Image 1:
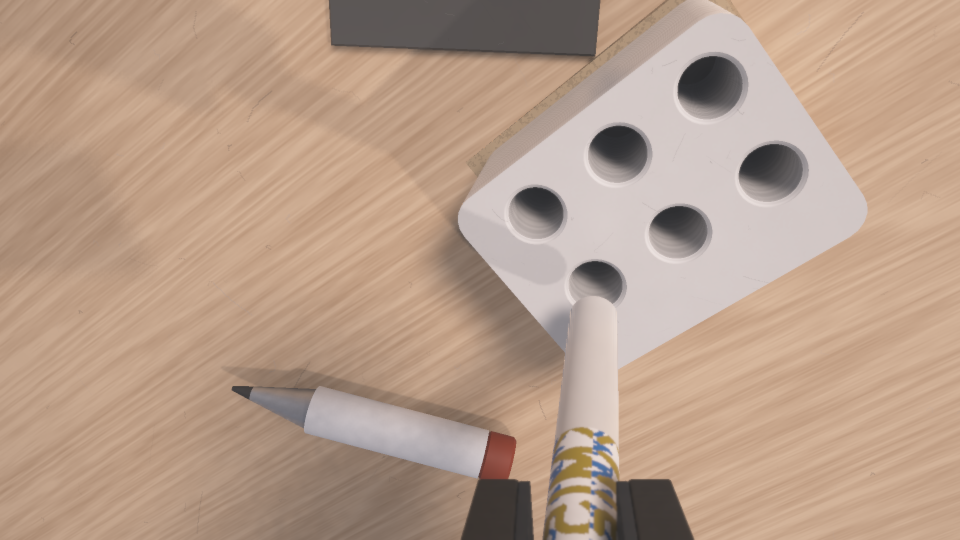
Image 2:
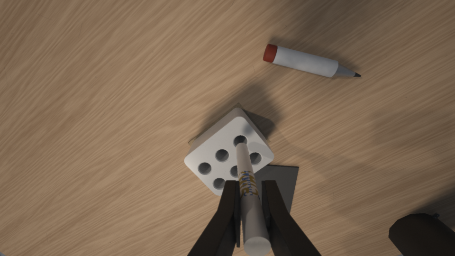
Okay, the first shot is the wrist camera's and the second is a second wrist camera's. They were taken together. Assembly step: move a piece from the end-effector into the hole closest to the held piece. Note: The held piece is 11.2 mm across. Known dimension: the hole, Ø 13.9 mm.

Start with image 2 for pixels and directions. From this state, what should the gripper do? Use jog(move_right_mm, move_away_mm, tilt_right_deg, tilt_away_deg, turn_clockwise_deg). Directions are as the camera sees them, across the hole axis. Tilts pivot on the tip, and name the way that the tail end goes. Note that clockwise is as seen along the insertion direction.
jog(-0.1, 0.0, 0, 0, 0)
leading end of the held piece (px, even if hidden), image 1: (593, 315)
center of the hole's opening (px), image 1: (595, 287)
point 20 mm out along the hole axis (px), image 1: (593, 326)
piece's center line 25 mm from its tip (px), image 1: (590, 373)
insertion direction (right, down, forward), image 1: [0.17, -0.42, 0.89]
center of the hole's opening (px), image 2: (240, 141)
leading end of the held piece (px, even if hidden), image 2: (241, 147)
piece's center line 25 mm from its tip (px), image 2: (243, 160)
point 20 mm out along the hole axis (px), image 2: (241, 150)
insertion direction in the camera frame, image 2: [0.02, -0.29, 0.96]
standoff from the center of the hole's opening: 14.8 mm
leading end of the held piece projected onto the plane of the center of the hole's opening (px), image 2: (240, 141)
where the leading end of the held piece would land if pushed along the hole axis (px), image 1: (594, 287)
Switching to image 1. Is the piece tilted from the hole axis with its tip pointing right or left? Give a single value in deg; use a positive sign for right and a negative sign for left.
0
